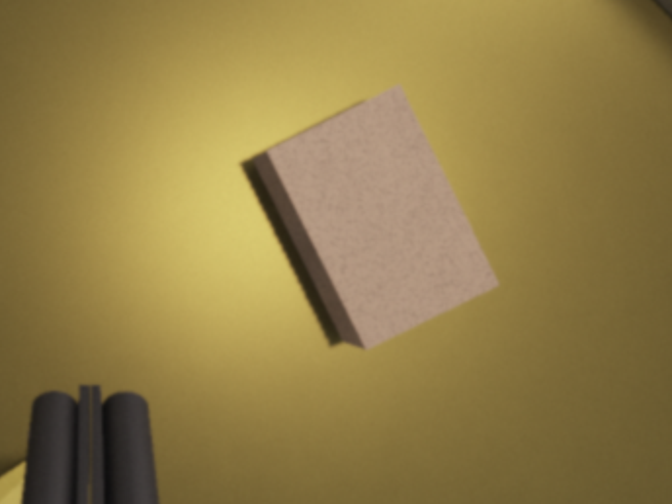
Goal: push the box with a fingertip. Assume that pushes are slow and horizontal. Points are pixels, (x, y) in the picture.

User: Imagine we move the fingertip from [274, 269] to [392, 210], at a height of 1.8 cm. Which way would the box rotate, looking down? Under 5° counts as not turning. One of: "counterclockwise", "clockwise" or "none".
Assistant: none

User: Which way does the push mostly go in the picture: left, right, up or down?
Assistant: right
